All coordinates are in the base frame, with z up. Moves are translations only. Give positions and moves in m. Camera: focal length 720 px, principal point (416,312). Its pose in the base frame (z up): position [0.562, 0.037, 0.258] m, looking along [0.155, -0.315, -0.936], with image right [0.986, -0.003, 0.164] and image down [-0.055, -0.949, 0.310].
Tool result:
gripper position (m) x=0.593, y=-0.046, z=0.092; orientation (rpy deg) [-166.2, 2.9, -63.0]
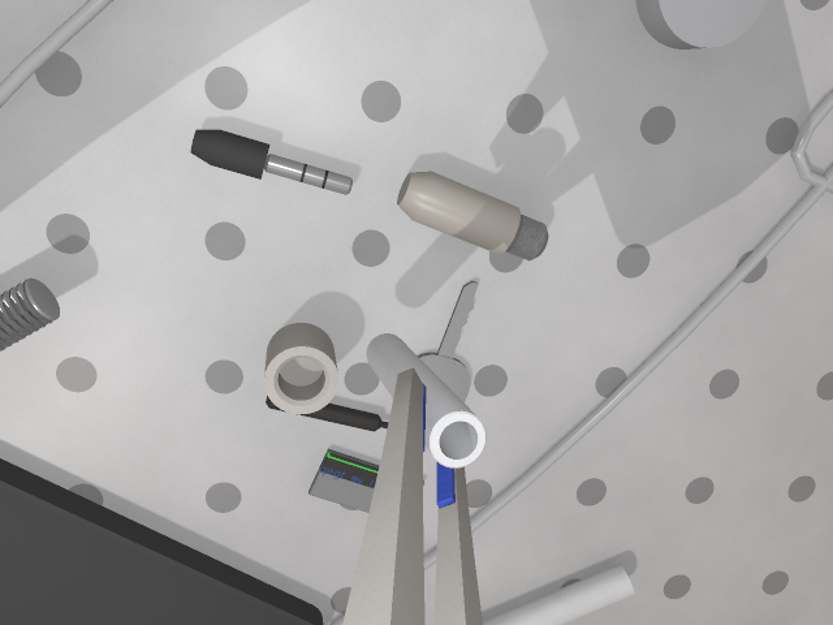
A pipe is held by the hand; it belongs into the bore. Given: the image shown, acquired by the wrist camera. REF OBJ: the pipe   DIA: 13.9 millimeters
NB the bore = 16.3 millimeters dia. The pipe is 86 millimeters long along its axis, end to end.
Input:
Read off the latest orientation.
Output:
[-166.2, 2.9, -63.0]
